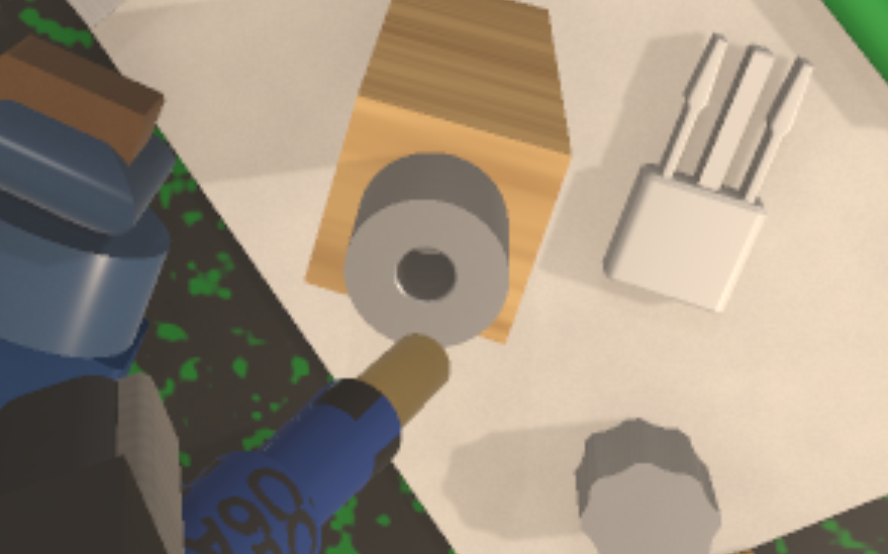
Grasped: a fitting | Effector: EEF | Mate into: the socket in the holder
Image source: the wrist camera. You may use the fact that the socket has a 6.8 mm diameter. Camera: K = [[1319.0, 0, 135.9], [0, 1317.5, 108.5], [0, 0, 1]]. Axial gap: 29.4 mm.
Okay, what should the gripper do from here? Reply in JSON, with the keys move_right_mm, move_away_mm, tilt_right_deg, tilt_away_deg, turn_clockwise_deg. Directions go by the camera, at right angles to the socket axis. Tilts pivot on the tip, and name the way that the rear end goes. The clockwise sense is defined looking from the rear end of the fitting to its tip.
{"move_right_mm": -0.8, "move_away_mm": 4.0, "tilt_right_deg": 20, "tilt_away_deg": 0, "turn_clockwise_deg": 0}
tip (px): [422, 361]
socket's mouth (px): [425, 275]
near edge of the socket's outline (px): [428, 249]
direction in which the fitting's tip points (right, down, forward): [0.57, -0.23, 0.79]
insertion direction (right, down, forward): [0.25, -0.29, 0.92]
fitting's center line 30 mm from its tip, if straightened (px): [401, 546]
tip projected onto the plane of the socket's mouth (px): [435, 245]
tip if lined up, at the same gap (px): [410, 396]
